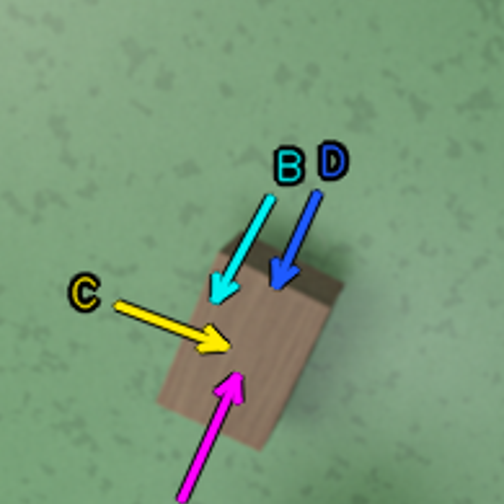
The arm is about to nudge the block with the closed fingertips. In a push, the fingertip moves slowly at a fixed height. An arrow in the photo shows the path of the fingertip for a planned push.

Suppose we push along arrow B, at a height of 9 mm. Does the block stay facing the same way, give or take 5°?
No
